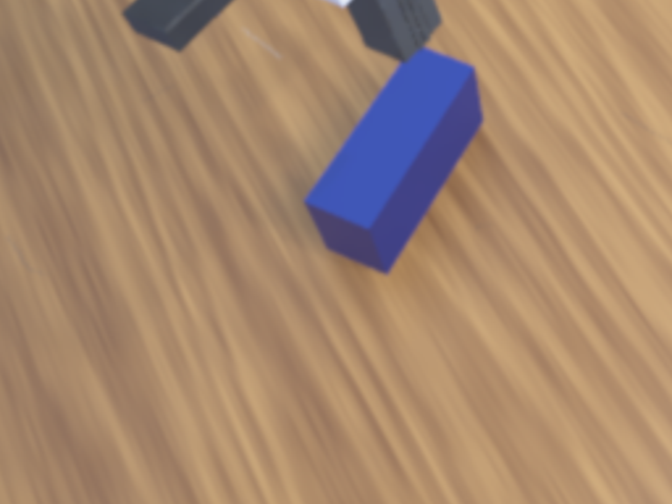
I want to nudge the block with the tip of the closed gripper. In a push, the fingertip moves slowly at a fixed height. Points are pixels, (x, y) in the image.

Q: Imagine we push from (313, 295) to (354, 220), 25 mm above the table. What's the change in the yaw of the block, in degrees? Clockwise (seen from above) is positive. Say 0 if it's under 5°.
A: 0
